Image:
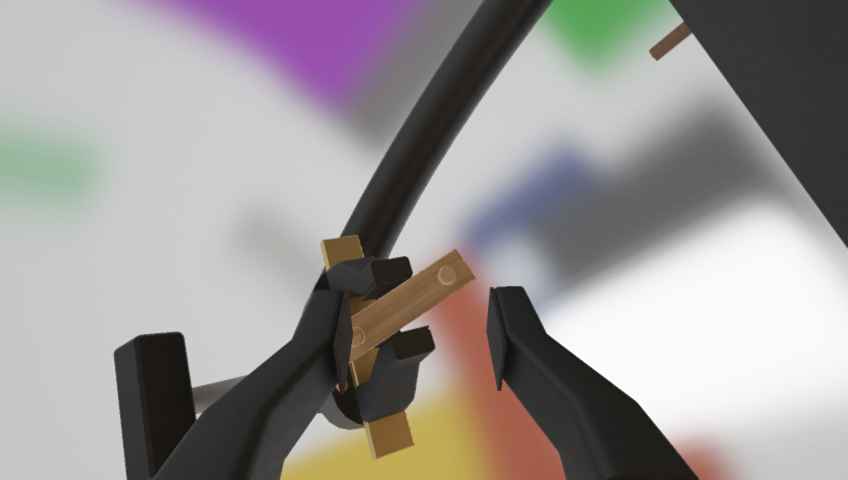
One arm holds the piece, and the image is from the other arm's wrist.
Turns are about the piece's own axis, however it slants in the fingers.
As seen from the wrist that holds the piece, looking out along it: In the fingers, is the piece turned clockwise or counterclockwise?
clockwise
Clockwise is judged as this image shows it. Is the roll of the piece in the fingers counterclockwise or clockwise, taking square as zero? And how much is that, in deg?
16.5 degrees counterclockwise
